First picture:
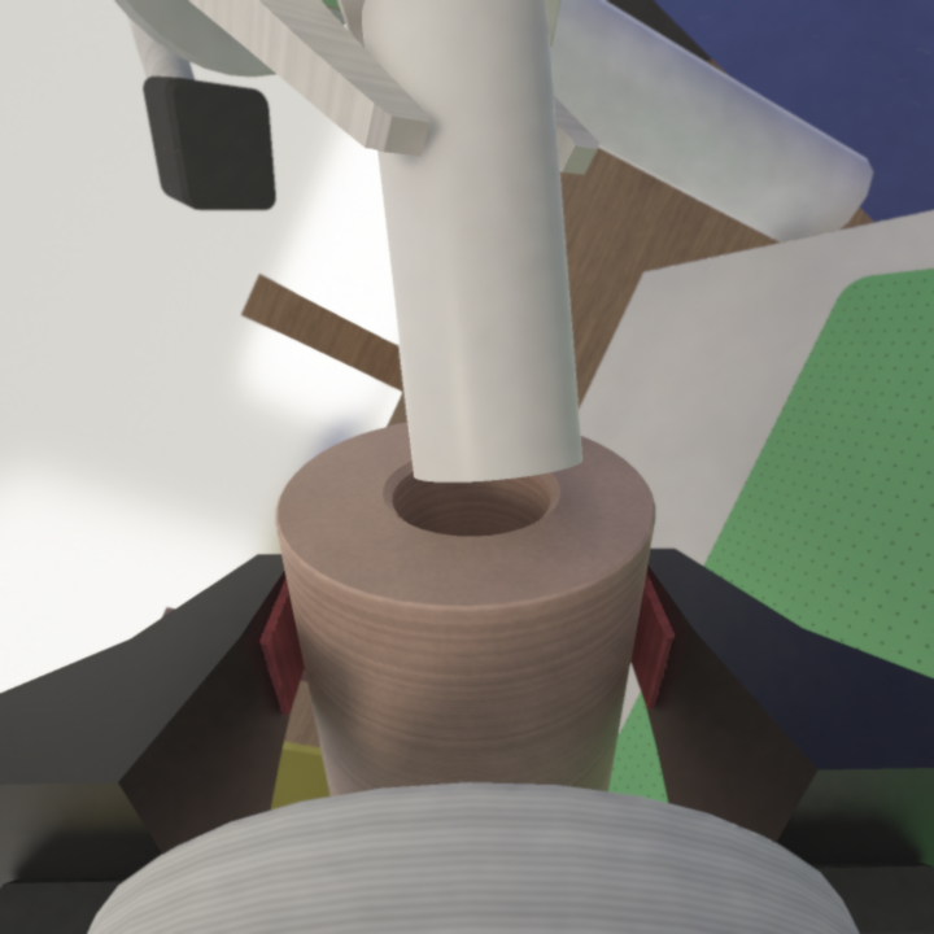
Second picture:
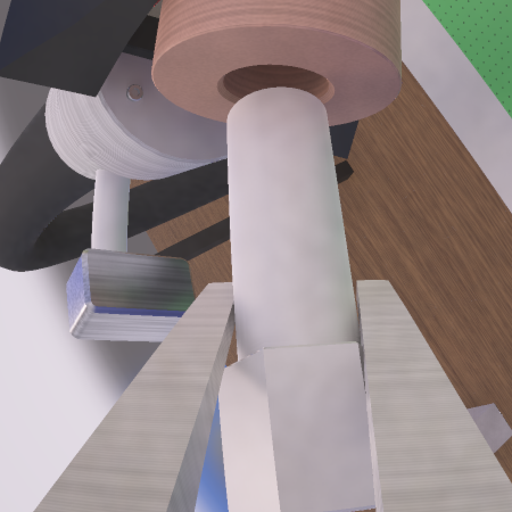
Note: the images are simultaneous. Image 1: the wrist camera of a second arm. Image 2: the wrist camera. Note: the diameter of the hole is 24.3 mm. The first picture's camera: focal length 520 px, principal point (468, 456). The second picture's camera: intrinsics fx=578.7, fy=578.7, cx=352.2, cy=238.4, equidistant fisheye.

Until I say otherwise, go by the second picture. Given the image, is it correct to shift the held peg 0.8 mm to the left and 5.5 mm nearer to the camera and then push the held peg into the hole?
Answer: No. Tilt the held peg's back end 6° to the left and 19° further from the camera, pivoting on its tip. Then make that move, and slide it straight in.
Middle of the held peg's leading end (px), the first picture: (497, 466)
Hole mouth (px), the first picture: (471, 486)
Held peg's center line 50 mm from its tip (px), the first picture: (460, 87)
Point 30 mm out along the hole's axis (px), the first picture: (469, 280)
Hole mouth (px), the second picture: (275, 90)
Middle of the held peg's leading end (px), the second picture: (277, 121)
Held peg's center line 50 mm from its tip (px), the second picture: (297, 326)
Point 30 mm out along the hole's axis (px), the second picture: (269, 219)
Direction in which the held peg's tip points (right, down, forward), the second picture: [-0.14, -0.88, 0.45]
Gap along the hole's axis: 5.5 mm
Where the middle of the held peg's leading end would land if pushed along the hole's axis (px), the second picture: (278, 99)
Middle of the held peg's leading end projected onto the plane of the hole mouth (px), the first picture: (496, 499)
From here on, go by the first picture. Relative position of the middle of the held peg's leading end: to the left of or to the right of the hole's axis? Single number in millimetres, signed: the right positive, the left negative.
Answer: 3.8
